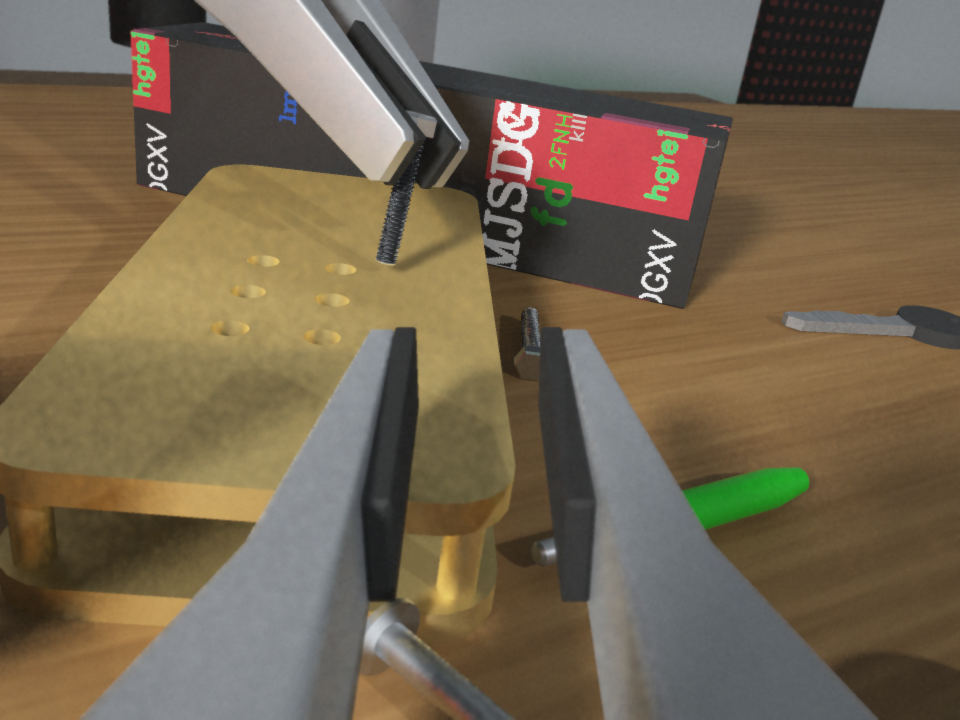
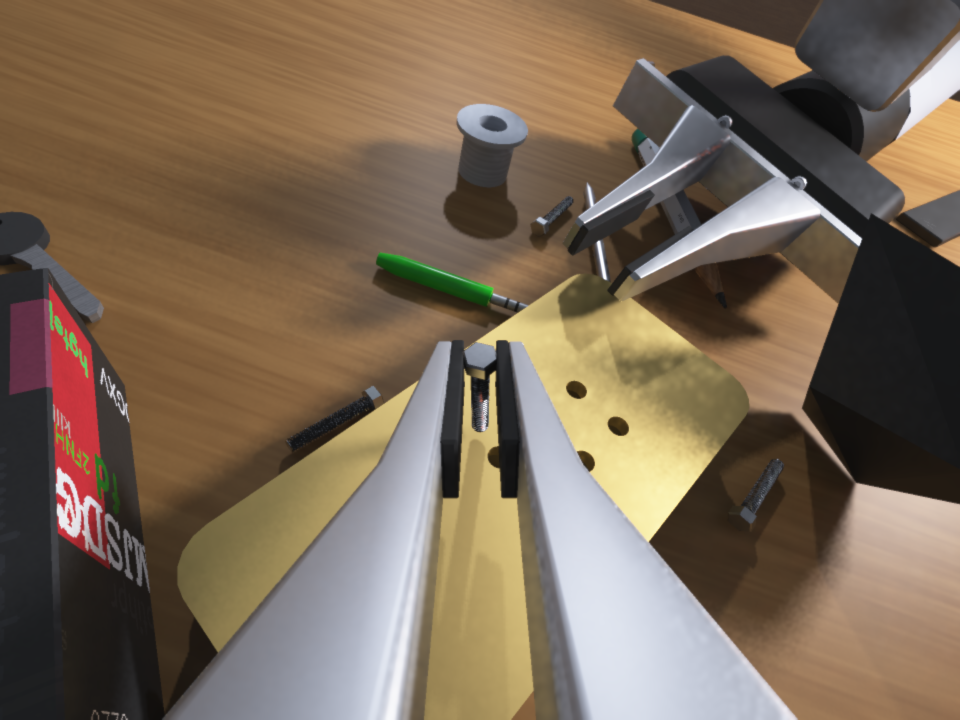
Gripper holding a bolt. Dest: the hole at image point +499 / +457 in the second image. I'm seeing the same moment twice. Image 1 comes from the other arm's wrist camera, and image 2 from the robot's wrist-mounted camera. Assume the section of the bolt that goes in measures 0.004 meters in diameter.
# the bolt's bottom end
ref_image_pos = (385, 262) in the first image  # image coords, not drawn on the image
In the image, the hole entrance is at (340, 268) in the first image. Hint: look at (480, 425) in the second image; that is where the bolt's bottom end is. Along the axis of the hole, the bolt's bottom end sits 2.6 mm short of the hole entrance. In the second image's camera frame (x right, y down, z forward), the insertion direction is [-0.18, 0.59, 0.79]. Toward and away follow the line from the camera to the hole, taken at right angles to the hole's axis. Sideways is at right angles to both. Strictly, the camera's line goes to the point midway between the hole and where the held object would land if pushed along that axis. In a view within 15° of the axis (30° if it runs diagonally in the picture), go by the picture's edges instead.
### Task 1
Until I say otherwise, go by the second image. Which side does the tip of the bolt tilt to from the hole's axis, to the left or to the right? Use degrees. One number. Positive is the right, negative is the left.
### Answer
10
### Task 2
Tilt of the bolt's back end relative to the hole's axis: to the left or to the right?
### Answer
left
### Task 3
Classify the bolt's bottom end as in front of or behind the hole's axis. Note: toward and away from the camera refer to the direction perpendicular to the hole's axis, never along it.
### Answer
behind
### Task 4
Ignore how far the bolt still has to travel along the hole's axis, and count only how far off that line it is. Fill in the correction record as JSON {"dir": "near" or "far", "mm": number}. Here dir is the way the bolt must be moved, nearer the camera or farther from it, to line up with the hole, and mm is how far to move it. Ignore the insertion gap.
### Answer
{"dir": "near", "mm": 4.1}
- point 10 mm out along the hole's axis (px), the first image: (343, 215)
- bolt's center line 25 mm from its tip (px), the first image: (417, 122)
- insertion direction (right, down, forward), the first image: [-0.13, 0.89, 0.44]
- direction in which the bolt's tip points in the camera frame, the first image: [-0.25, 0.92, 0.31]
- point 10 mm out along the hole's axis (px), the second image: (509, 436)
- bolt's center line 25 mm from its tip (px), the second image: (480, 359)
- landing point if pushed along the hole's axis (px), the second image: (478, 430)
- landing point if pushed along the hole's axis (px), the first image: (384, 275)
